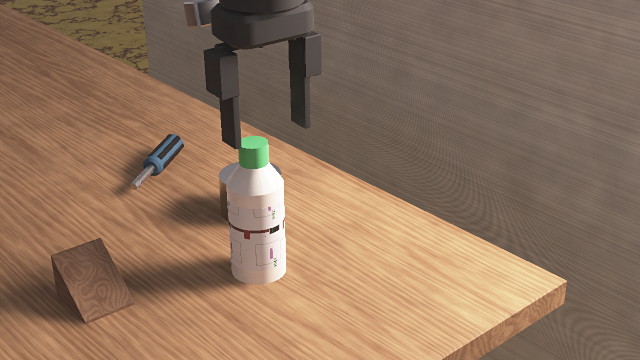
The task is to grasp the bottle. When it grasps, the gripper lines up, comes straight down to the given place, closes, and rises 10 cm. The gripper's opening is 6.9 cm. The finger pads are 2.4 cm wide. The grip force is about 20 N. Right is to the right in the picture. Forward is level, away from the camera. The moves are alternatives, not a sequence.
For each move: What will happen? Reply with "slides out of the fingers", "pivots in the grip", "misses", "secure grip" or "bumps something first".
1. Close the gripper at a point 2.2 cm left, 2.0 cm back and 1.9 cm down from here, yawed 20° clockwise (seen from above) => secure grip
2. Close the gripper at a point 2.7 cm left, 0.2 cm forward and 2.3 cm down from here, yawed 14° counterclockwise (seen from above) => slides out of the fingers
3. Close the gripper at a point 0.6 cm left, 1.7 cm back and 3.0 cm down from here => secure grip
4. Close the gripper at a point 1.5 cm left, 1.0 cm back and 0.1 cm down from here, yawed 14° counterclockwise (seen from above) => misses
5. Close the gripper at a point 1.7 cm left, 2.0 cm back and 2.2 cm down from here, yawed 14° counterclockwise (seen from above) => secure grip
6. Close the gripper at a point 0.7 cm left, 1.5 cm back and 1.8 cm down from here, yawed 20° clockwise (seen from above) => secure grip
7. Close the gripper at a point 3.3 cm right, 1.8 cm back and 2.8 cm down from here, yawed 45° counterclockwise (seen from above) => misses
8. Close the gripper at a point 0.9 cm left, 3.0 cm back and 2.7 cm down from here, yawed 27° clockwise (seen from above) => slides out of the fingers
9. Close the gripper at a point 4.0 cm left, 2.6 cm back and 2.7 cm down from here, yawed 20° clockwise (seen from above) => bumps something first
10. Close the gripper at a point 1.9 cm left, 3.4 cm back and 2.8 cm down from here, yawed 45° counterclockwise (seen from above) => bumps something first
